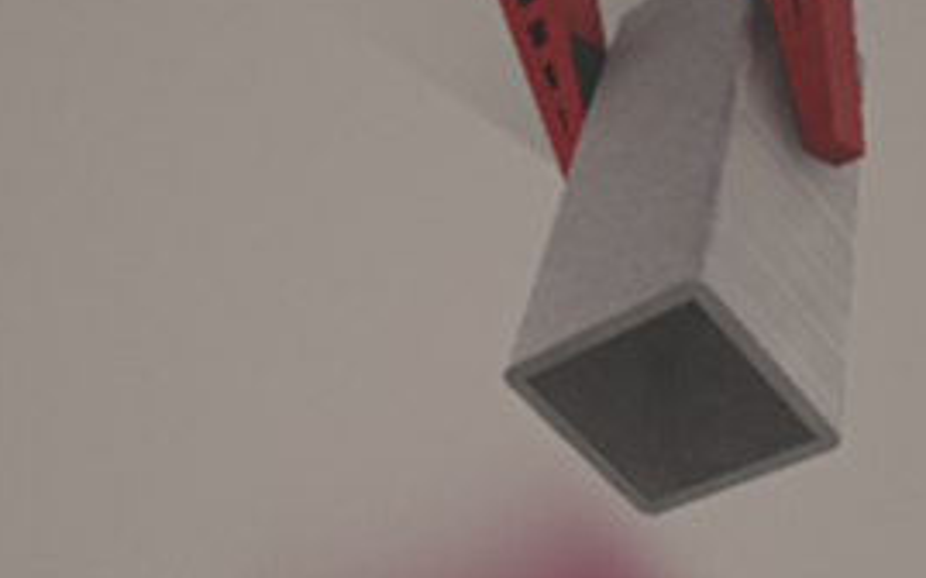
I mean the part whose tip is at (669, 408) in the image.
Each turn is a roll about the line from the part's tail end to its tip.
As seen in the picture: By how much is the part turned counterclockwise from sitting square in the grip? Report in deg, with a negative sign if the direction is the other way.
4

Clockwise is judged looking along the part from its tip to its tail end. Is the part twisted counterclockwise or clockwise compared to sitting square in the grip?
Counterclockwise

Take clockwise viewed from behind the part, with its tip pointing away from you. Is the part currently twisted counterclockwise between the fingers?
No

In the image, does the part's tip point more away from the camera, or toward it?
Toward
